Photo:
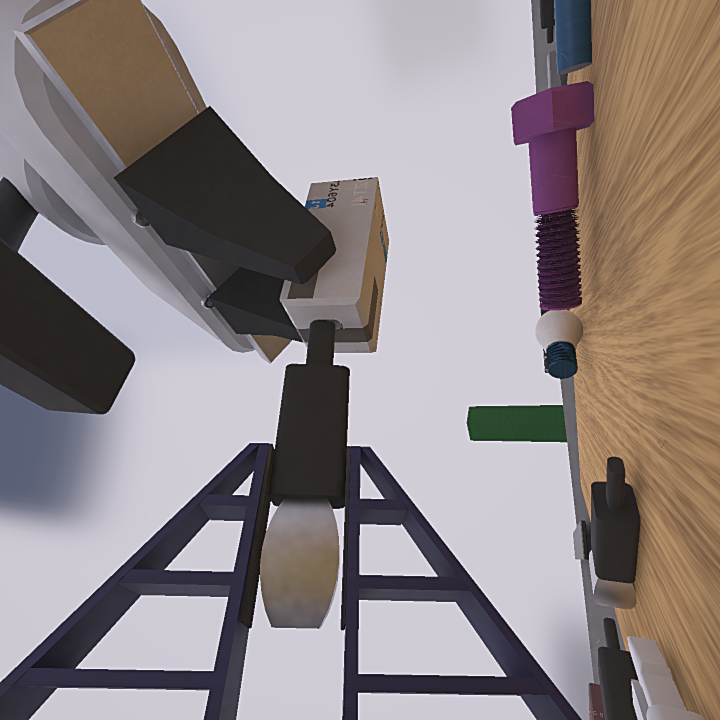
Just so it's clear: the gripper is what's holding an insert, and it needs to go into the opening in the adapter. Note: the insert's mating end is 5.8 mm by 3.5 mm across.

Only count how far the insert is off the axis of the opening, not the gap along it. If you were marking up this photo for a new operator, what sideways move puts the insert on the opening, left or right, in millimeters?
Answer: Right, 1.0 mm
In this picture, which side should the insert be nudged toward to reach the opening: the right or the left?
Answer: It should be nudged toward the right.
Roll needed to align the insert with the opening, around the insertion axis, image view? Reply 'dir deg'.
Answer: ccw 13
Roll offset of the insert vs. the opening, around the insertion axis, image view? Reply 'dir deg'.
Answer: cw 13
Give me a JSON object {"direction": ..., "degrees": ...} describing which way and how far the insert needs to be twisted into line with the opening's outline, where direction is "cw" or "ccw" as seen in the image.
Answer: {"direction": "ccw", "degrees": 13}
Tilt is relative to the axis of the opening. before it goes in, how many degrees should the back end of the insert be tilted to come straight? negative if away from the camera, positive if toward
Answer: -4°
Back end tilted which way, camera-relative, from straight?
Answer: Toward the camera.
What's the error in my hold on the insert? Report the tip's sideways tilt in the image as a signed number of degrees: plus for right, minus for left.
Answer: -5°
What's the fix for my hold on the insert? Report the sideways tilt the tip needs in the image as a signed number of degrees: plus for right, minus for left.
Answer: 5°
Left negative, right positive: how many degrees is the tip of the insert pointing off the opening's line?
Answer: -5°
